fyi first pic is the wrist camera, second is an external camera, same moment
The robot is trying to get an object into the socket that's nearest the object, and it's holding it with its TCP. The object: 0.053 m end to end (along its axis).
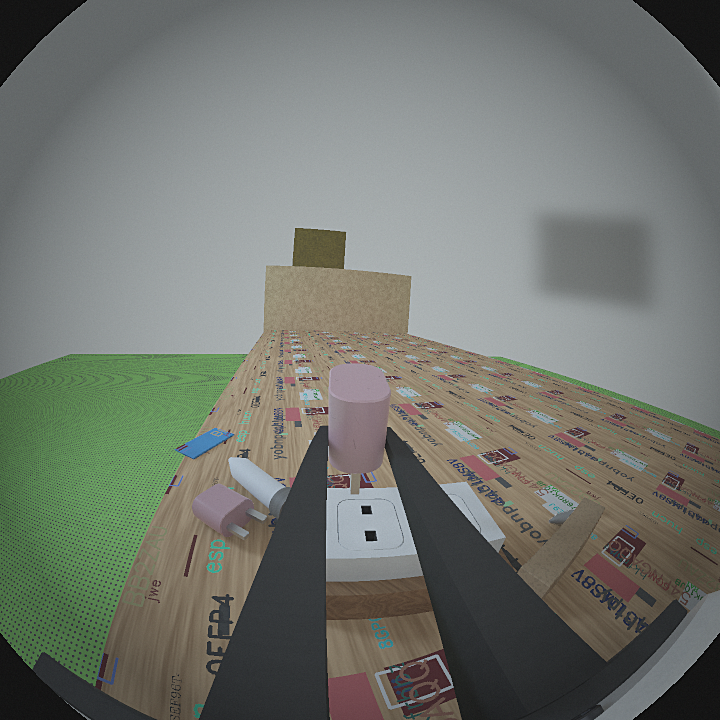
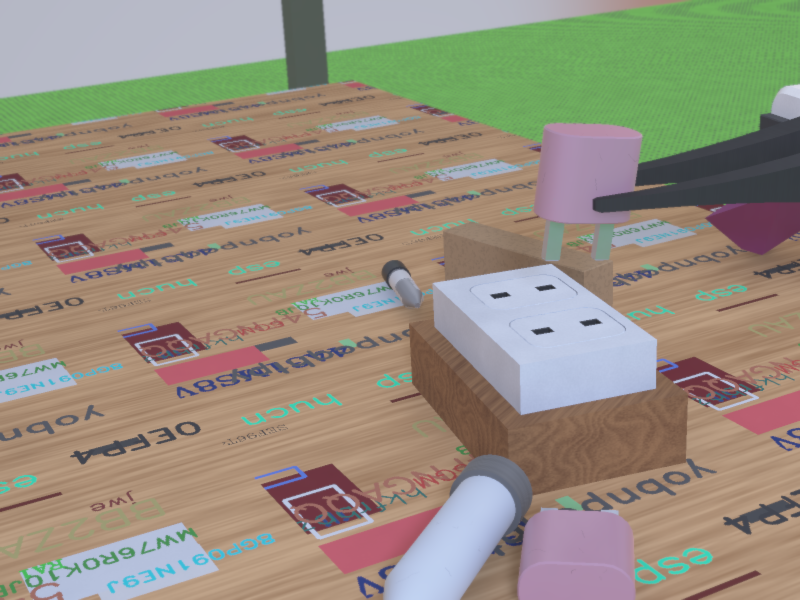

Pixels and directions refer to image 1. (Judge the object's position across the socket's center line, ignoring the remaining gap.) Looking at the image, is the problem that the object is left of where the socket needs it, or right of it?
It's left of it.
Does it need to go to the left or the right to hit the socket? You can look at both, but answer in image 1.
right
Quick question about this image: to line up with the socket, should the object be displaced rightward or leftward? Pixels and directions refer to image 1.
It should be displaced rightward.
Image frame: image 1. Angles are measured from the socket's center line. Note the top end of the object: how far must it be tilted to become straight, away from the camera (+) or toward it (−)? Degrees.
8°
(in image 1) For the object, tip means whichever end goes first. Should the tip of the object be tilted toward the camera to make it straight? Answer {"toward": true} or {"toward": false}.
{"toward": true}
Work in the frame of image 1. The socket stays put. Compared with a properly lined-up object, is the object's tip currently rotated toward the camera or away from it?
The tip is rotated 8° away from the camera.
